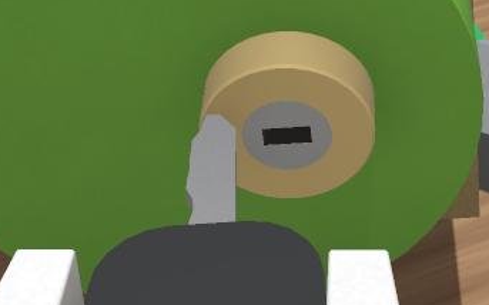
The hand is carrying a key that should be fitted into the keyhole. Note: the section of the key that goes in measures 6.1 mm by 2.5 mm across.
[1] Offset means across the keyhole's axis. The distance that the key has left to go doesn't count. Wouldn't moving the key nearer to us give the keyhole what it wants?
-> No

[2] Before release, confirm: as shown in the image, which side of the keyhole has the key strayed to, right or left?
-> Left

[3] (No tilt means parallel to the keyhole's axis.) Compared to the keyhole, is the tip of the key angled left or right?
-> Left.
